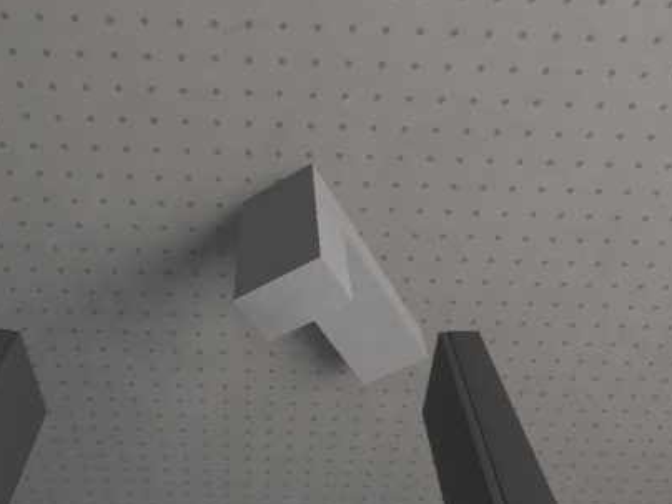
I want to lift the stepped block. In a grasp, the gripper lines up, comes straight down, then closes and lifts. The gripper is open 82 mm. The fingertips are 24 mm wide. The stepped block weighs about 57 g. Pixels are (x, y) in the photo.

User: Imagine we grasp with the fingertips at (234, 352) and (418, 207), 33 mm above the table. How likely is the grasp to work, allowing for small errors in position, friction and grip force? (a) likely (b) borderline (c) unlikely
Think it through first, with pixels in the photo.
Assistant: Way in: clear.
The fingers overlap it by 24 mm from their tips.
Width at the pads: 29 mm
Once gripped, the pads press on it about 5° from head-on.
Weight: about 57 g
Center of mass: (326, 276), 16 mm horizontally from the middle of where it's gripped
The pads can hold that.
Answer: a
